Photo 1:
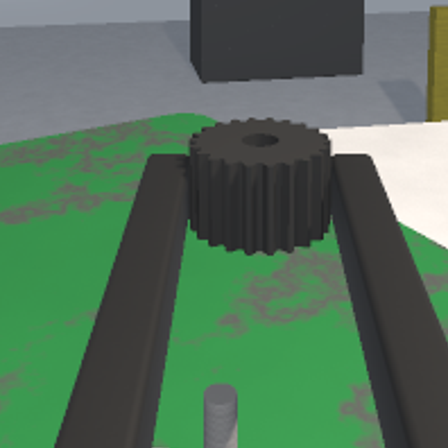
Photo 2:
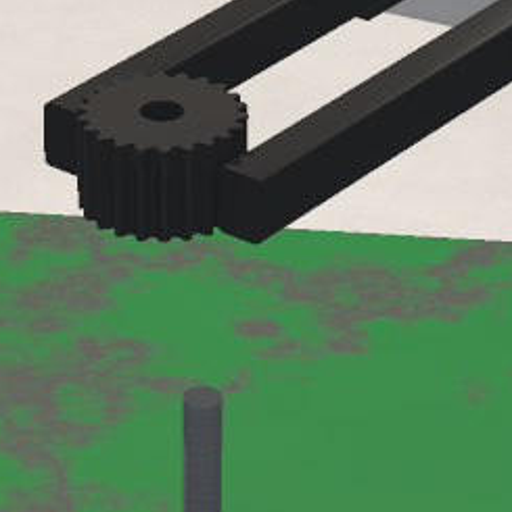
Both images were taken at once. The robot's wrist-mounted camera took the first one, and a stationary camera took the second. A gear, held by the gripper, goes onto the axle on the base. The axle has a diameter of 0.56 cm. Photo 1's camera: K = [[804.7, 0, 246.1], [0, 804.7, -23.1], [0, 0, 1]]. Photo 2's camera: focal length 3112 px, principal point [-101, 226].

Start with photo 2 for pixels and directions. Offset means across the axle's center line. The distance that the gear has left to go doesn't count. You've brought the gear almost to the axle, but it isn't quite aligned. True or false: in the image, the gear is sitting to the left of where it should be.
True
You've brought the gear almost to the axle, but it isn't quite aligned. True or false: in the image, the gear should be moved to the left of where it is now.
False
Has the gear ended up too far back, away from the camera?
Yes
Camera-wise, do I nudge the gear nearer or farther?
nearer
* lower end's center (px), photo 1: [259, 221]
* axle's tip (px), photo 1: [220, 393]
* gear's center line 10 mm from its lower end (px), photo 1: [260, 162]
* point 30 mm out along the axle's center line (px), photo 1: [219, 222]
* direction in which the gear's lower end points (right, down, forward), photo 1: [0.00, 0.99, 0.14]
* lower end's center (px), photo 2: [161, 200]
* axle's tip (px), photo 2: [202, 396]
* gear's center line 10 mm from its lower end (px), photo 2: [162, 135]
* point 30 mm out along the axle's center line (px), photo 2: [204, 210]
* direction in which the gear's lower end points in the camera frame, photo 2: [0.04, 0.87, 0.50]
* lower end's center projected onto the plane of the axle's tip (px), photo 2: [161, 384]
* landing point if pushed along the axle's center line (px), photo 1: [259, 389]
